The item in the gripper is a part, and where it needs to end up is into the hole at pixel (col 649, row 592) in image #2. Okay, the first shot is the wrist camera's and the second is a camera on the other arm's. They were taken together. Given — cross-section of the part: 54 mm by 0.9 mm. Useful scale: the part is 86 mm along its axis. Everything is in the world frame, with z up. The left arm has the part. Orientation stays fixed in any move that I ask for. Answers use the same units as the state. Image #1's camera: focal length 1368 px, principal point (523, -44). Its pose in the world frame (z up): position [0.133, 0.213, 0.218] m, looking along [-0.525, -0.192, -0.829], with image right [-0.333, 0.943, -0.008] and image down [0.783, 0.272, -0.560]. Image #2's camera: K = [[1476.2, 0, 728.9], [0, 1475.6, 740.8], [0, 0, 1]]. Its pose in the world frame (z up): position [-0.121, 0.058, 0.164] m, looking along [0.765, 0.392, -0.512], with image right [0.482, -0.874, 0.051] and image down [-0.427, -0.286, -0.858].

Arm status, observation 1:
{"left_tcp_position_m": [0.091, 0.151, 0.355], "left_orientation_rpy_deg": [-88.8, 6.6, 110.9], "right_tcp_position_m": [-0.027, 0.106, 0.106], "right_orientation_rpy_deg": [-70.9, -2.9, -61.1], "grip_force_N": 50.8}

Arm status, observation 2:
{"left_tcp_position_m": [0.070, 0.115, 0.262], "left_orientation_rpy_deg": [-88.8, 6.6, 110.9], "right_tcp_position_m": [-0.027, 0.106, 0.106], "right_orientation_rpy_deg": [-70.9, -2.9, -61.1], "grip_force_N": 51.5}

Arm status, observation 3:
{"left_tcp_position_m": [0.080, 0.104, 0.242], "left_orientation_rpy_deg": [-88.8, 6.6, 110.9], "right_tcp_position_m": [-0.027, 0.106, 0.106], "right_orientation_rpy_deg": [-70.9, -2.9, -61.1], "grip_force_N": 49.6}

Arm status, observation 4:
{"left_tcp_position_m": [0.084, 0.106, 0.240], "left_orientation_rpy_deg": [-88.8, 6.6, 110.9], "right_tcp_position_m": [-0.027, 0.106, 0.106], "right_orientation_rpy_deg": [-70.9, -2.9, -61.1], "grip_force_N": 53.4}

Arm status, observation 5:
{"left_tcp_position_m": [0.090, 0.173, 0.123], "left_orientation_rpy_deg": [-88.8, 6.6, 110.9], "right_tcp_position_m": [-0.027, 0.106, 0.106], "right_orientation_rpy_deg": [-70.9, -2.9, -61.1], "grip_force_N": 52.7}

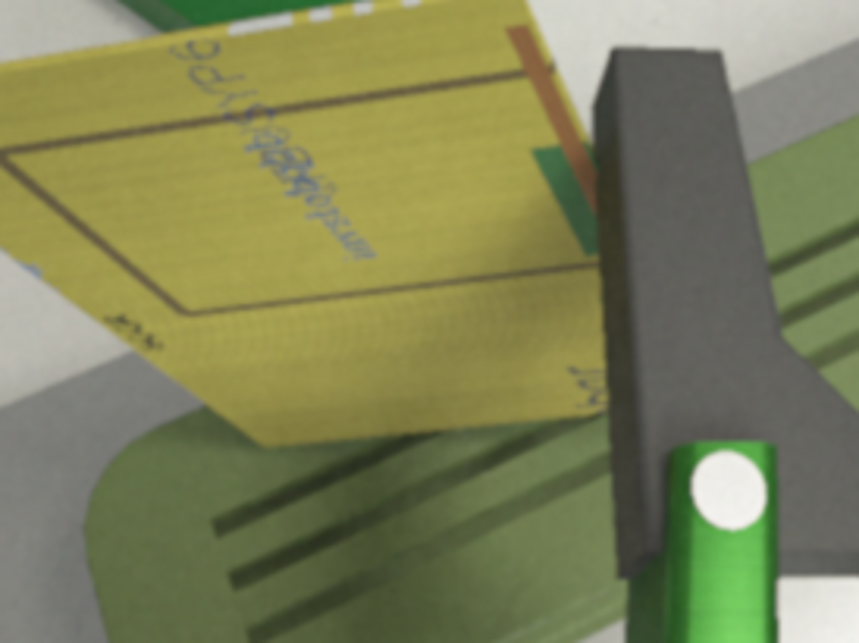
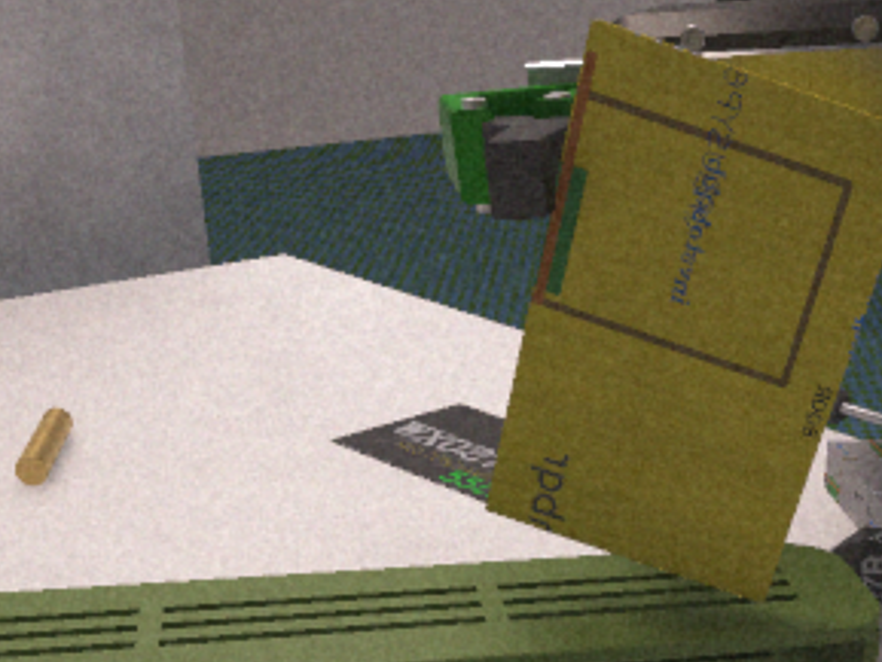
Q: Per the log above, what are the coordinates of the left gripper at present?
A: [0.090, 0.173, 0.123]

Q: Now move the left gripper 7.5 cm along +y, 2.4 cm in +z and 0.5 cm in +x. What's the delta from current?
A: [0.005, 0.075, 0.024]

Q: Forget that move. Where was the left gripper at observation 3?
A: [0.080, 0.104, 0.242]
